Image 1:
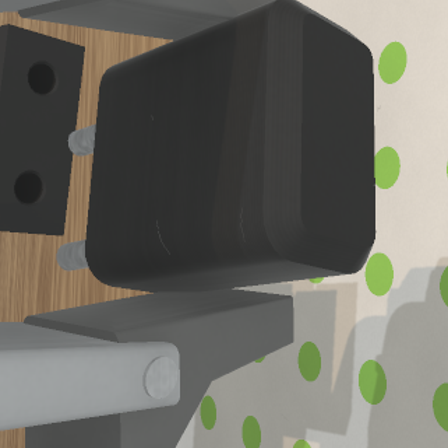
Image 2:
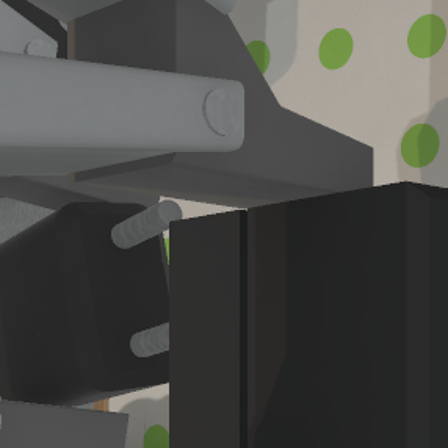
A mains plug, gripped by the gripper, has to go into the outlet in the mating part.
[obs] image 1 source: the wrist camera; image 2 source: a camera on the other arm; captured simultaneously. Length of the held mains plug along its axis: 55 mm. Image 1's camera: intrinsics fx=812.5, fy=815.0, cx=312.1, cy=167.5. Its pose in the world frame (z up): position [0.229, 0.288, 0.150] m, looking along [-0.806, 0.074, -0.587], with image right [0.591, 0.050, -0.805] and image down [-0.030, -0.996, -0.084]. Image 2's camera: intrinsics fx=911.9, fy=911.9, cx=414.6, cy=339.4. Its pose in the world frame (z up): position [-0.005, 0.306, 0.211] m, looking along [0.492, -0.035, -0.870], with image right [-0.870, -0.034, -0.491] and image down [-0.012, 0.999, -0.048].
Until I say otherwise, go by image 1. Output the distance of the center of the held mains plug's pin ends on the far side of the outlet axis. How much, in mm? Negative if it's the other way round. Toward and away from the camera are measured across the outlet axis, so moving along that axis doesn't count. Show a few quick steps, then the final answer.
Image 1: tip at (72, 199), outlet at (36, 133)
Image 2: tip at (182, 270), outlet at (214, 339)
Let g be the gap along the axis, d the offset away from image 1's camera, and s the offset downward in image 1
s ≈ 11.2 mm
In image 1 it looks 4.6 mm out along the axis: 0.53 g + 0.84 d - 0.06 s = 4.6
In image 2 it looks 4.9 mm out along the axis: 0.55 g - 0.82 d - 0.13 s = 4.9
Solving: g = 10.8 mm, d = -0.5 mm
Answer: -0.5
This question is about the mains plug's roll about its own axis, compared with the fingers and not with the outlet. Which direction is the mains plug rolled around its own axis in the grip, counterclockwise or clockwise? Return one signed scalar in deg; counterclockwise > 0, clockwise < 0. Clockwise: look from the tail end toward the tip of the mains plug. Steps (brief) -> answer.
Across its tip, its midline runs from (65, 270) to (78, 132)
Square in the fingers, that would run from (80, 270) to (63, 129)
So it's rolled about 14° clockwise
Answer: -14
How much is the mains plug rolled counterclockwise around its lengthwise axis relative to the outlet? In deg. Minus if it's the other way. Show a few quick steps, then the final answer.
Across its tip, its midline runs from (65, 270) to (78, 132)
Matched to the outlet, that would run from (71, 271) to (73, 130)
So it's rolled about 5° clockwise
Answer: -5
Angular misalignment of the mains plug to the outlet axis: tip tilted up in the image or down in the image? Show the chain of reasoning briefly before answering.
Tip at (72, 199)
50 mm back along its center line: (308, 138)
If it were straight, that would be at (309, 206)
The difference has a component of 67.2 px up in the image
At about 8.04 px/mm, that's 67.2 / 8.04 = 8.4 mm
Its tail end leans asin(8.4 / 50) = 10° that way, so its tip points down in the image
Answer: down
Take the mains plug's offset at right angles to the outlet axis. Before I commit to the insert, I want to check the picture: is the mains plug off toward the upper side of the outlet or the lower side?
It's off toward the lower side in the picture.
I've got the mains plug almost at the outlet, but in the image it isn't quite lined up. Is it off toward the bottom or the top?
bottom
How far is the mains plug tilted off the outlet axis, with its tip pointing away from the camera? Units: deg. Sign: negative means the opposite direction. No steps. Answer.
-1
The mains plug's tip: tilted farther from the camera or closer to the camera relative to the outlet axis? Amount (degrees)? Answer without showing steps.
1 deg closer
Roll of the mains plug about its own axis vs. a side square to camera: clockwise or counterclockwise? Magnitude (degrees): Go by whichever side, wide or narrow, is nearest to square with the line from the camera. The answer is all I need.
24 deg clockwise
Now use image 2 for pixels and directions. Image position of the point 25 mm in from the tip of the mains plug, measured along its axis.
(106, 300)
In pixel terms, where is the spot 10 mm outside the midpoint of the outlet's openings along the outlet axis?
(178, 339)
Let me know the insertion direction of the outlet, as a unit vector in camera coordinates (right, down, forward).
[0.72, 0.00, -0.70]
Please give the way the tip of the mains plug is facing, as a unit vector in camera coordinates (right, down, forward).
[0.71, -0.17, -0.68]
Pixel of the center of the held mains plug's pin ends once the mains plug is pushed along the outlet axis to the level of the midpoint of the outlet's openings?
(220, 266)
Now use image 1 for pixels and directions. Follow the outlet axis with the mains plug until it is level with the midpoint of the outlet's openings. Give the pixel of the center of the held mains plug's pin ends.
(35, 198)
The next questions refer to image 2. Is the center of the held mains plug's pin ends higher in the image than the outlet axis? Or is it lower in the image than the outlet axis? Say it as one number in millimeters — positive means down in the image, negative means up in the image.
-11.0
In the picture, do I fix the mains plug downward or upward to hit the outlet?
Fix it downward in the picture.
